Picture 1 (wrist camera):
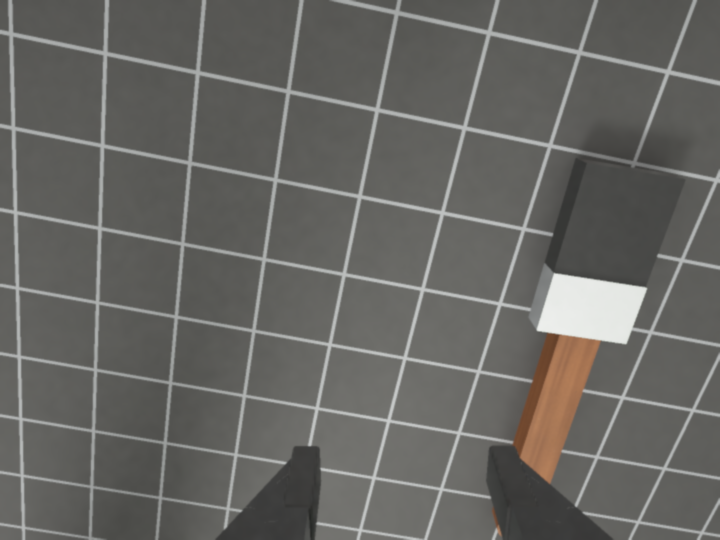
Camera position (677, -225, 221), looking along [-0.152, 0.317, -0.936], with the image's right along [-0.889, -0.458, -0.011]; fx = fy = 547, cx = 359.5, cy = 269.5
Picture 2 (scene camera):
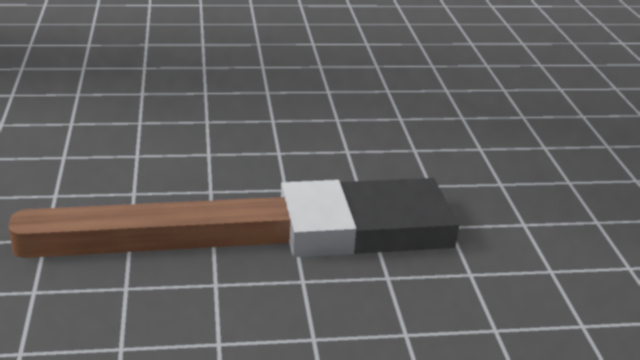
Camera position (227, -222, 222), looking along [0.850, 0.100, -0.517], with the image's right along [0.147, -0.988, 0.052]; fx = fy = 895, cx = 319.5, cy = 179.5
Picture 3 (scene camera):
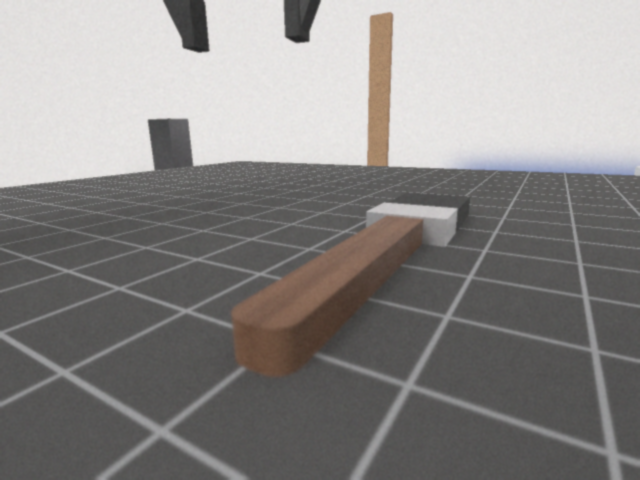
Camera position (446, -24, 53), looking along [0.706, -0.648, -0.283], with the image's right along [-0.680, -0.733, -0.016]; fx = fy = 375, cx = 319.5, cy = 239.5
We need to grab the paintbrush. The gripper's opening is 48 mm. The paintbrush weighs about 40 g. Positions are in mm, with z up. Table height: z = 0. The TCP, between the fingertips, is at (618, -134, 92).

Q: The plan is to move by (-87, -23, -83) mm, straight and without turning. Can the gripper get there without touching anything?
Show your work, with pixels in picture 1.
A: Path of the gripper's tip: (403, 464) to (590, 371)
Height above the table: 92 mm to 9 mm
Nothing is in the way.
Answer: Yes.

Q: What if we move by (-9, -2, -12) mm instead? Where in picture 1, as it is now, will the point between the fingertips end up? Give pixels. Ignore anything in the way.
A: (430, 445)

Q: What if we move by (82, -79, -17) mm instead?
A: (265, 65)
